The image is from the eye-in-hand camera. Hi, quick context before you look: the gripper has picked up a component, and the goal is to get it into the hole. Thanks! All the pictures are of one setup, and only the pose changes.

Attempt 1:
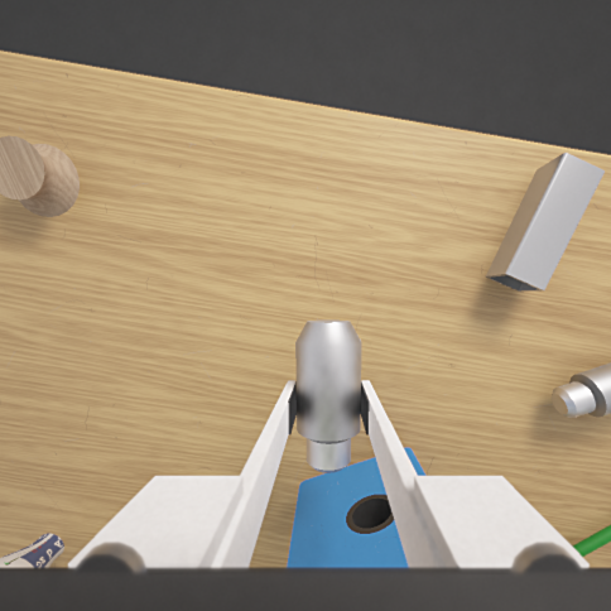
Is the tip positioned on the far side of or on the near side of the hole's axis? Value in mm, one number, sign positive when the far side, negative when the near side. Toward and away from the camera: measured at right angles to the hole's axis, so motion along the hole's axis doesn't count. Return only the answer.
-5.6
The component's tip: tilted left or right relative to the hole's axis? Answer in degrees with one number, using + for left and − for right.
+19
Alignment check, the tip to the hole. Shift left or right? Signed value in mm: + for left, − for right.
-9.0
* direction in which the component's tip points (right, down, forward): [0.00, 0.99, 0.14]

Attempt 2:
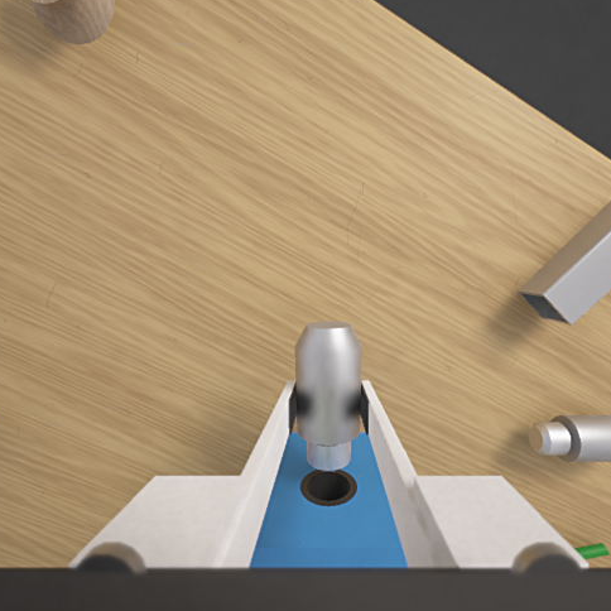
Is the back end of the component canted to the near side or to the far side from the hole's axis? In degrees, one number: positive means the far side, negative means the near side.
0
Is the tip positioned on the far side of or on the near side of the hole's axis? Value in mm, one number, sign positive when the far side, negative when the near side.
0.0
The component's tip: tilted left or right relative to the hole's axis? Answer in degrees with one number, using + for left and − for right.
0
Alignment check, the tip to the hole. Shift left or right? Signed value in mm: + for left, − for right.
0.0
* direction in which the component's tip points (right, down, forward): [0.00, 0.97, 0.25]

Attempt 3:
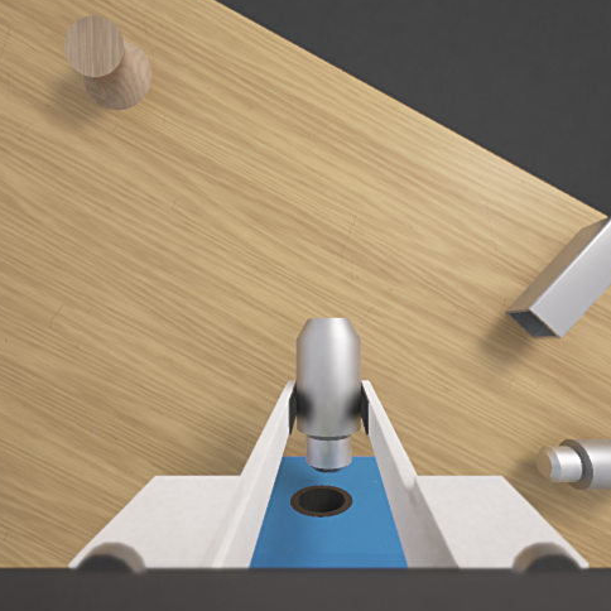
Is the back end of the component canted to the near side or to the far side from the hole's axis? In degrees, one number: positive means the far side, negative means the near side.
0
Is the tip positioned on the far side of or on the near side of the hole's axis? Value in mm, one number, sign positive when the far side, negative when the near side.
+2.8
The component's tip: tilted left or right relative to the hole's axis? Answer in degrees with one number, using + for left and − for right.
0
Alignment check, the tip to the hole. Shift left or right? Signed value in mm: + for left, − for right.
+2.4
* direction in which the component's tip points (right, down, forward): [0.00, 1.00, 0.04]

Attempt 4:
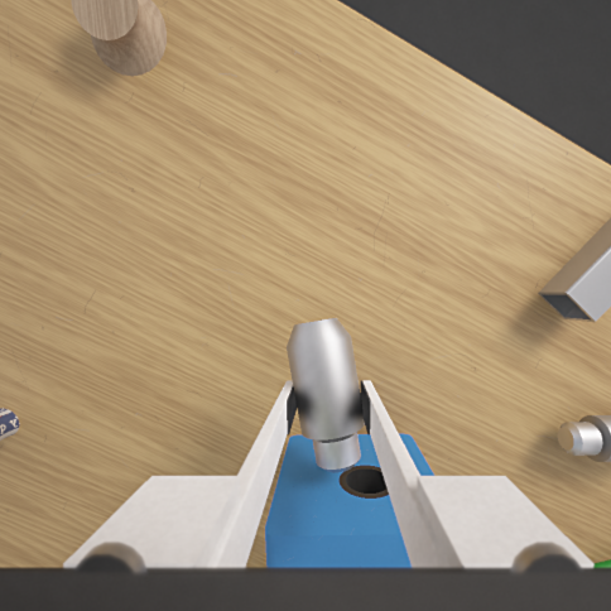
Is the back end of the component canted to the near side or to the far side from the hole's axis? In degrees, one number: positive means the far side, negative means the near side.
+4
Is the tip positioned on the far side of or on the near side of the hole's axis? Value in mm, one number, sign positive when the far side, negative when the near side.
-5.1
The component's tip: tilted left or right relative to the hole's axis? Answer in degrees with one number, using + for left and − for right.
-9
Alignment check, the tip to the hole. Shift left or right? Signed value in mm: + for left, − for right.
-10.1
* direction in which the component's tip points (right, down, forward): [0.16, 0.98, 0.09]

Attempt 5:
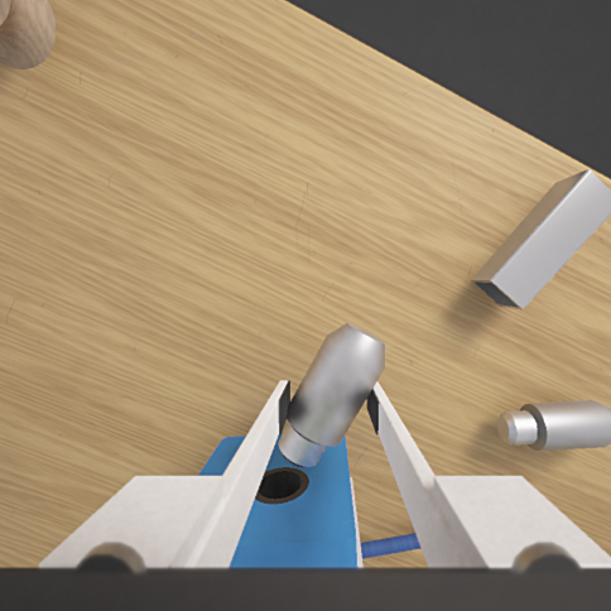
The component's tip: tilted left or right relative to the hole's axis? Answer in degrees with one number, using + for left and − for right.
+31
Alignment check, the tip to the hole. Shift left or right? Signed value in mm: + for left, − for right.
+6.5
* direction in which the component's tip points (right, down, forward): [-0.48, 0.86, 0.19]

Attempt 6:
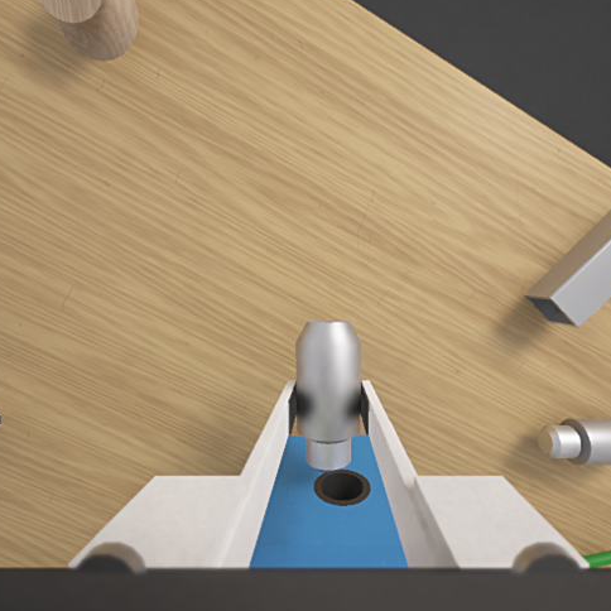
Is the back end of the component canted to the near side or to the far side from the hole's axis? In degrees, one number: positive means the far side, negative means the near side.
+4
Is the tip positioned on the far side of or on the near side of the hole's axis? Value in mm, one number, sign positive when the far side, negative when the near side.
-3.2
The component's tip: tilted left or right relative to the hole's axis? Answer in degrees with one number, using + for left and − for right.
0
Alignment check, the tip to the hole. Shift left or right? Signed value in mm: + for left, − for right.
-5.0
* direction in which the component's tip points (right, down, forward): [0.00, 0.99, 0.14]

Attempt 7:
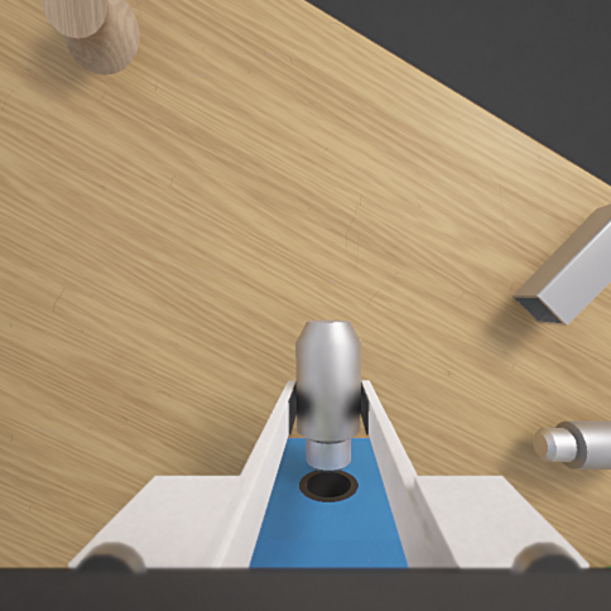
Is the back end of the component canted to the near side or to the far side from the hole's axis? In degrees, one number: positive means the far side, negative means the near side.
0
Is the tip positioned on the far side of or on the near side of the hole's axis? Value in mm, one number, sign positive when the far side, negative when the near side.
0.0
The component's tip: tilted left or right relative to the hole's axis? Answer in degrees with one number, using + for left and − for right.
0
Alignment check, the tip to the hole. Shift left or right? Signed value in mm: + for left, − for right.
0.0
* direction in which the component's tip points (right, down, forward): [0.00, 0.99, 0.14]

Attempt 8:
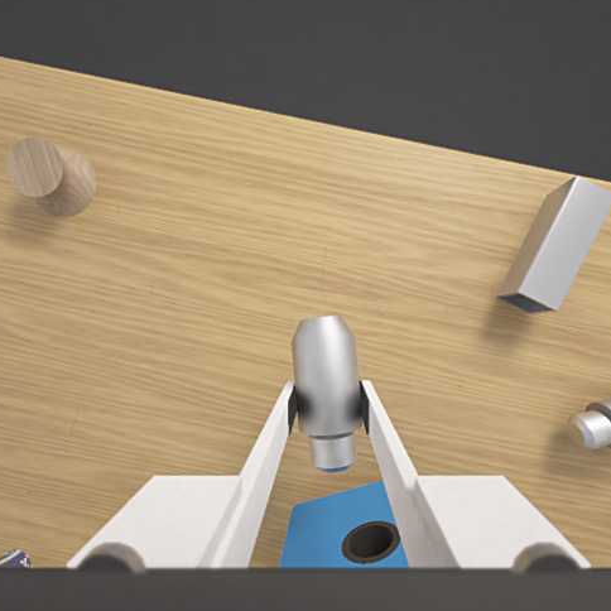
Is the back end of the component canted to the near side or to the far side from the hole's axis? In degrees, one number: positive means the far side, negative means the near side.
+1
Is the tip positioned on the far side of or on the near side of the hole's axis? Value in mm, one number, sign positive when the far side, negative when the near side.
+0.7
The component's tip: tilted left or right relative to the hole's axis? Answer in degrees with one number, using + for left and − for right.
+11
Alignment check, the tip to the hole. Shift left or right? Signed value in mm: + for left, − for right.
-4.7
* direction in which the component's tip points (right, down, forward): [0.09, 1.00, 0.00]
